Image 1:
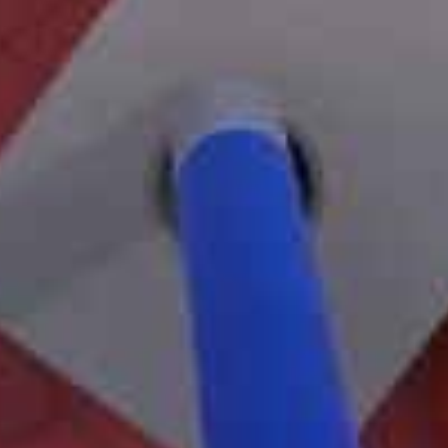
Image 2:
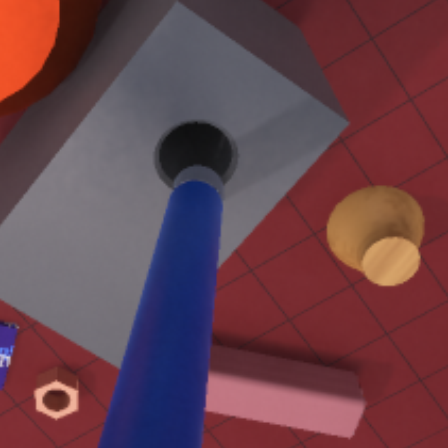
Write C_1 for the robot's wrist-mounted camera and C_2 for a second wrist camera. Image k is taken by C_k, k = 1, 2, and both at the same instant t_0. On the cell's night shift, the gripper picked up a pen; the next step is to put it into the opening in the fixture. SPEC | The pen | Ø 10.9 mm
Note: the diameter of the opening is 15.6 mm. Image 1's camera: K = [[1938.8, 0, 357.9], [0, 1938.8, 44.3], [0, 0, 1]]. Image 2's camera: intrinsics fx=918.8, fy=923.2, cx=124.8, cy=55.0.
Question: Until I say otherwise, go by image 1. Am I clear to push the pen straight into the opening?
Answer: No. Tilt the pen's rear end 8 deg to the left and 14 deg toward the top of the picture, pivoting on its leading end. Shift the pen 7 mm toward the bottom of the picture. Then push it straight in.
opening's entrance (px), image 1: (234, 192)
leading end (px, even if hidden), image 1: (226, 127)
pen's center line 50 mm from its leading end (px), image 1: (271, 393)
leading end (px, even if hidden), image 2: (198, 189)
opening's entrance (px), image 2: (196, 157)
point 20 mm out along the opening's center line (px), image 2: (204, 207)
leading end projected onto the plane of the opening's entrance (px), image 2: (198, 186)
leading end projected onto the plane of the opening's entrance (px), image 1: (227, 124)
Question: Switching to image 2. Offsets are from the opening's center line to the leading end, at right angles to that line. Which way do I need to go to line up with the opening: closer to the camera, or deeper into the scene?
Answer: Closer to the camera.
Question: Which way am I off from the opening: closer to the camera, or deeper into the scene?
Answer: Deeper into the scene.
